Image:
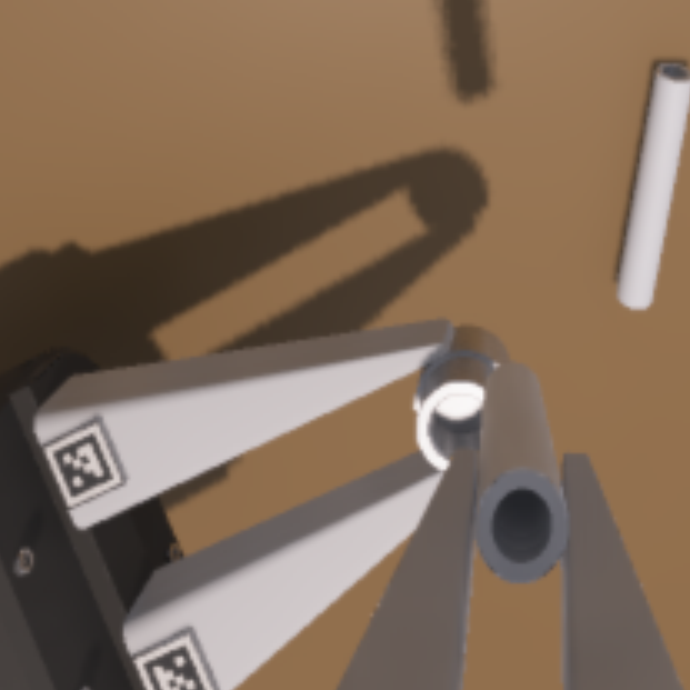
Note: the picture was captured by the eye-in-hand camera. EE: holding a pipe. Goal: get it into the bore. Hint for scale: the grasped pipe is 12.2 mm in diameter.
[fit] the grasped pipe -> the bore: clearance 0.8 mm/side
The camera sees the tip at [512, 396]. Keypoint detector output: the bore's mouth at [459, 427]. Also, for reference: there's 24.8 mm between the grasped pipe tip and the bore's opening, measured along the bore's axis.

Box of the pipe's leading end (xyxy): [483, 362, 541, 431]
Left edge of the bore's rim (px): [430, 425]
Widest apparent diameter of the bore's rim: 63 px
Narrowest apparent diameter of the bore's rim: 59 px
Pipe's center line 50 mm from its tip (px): [516, 458]
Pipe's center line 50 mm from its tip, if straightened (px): [505, 573]
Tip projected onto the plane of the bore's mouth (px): [514, 337]

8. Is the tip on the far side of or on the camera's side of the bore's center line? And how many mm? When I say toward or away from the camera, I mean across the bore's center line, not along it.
Camera's side, 20.7 mm

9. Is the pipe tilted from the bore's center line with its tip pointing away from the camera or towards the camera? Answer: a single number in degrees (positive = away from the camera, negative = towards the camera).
18

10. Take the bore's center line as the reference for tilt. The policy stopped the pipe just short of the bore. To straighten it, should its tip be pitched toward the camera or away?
Its tip should be pitched toward the camera.

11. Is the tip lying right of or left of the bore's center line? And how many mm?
Right, 10.9 mm

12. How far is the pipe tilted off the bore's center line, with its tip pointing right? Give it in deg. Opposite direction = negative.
0
